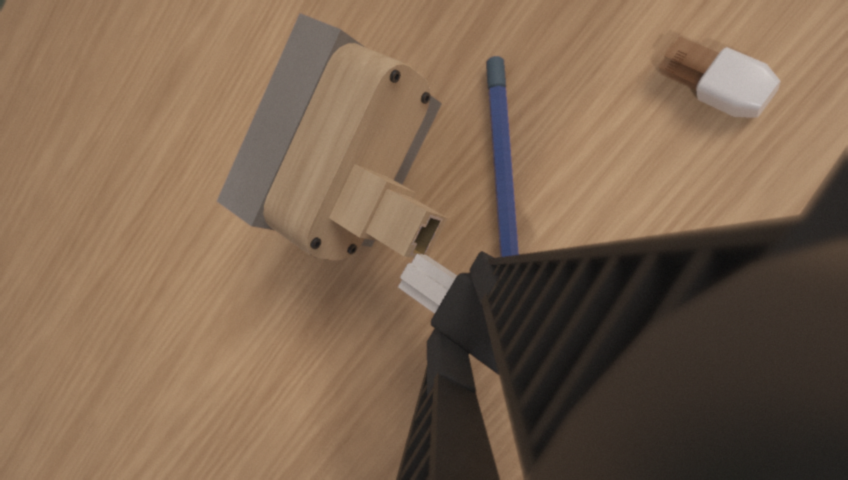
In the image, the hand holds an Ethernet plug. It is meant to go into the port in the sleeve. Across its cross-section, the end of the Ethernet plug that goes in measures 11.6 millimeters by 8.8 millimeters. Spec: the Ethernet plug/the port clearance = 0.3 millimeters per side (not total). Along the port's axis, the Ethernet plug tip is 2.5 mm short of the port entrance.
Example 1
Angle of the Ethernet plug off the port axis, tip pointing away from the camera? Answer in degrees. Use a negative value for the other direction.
-5.4
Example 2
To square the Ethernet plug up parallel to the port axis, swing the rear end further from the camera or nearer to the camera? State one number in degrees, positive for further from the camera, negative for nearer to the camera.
-5.4
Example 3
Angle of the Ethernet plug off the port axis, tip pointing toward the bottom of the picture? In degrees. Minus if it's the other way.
-2.2
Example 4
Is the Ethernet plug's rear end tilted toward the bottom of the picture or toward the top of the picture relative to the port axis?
Down
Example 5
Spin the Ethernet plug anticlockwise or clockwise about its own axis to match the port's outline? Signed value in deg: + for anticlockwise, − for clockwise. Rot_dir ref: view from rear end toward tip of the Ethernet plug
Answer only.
0.0
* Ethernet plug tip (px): (411, 270)
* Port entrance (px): (426, 236)
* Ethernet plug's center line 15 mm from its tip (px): (450, 297)
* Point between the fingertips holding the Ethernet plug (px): (467, 305)
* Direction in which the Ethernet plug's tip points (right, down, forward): [-0.77, -0.51, 0.38]
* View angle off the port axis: 62.1°
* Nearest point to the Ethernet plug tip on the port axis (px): (432, 240)
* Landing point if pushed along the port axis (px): (405, 266)
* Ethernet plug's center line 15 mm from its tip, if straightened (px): (450, 295)
